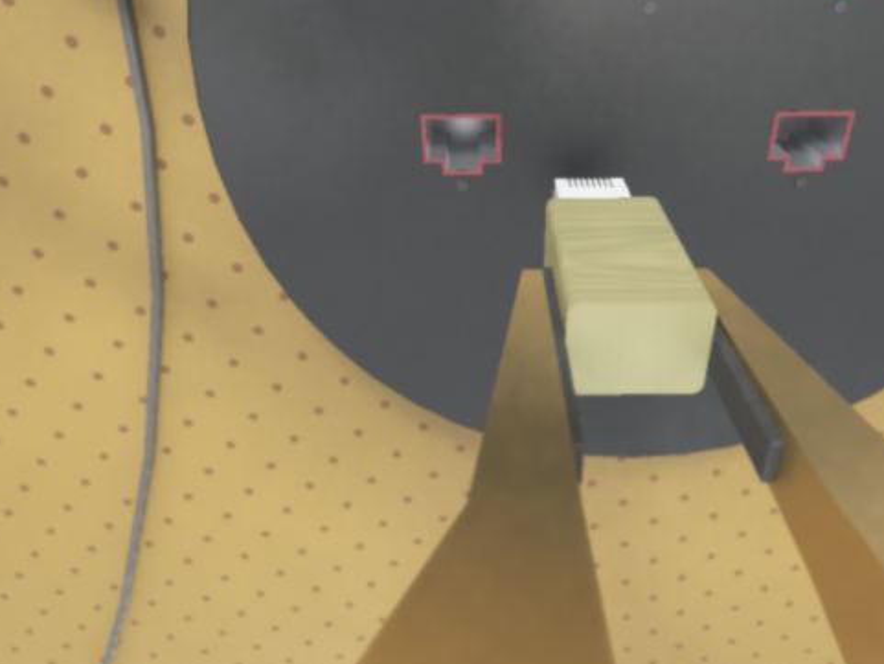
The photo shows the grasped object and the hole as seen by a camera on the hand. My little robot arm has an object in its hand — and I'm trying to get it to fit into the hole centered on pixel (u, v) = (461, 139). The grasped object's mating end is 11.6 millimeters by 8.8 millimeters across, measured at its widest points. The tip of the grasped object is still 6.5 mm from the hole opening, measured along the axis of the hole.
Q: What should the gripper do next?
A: Move the object 20.5 mm to the left and 11.2 mm nearer to the camera. Then guide it straight in.
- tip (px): (587, 196)
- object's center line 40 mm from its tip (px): (628, 322)
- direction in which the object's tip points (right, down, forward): [-0.02, -0.49, 0.87]
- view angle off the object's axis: 24°
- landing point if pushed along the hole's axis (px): (582, 182)
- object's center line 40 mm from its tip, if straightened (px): (627, 321)
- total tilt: 0°
